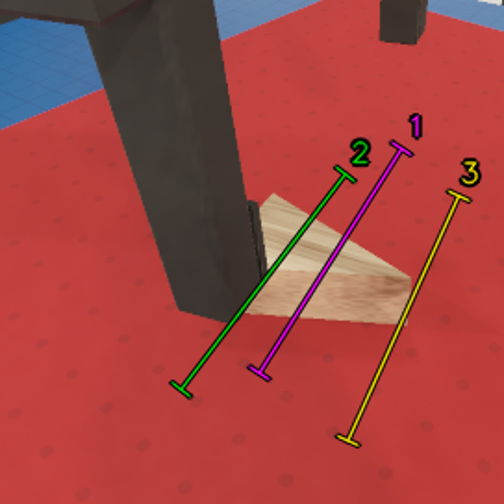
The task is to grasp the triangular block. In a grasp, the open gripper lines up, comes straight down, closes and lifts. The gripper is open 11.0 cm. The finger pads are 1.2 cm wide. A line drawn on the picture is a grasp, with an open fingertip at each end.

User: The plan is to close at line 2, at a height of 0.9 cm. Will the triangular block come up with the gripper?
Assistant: Yes
